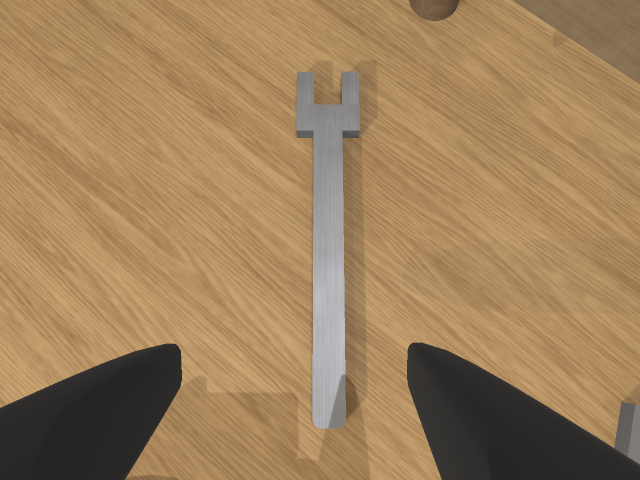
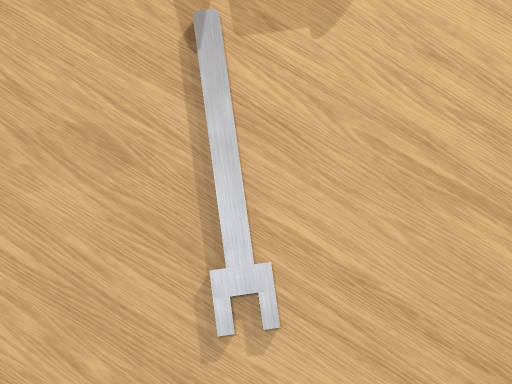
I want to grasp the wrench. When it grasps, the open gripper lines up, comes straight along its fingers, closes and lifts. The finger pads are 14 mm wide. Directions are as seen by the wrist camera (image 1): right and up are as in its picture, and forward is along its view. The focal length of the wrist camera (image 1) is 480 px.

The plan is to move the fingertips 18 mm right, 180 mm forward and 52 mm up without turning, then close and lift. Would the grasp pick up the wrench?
Yes.

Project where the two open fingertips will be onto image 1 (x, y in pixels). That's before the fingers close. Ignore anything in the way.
[282, 223] and [386, 222]
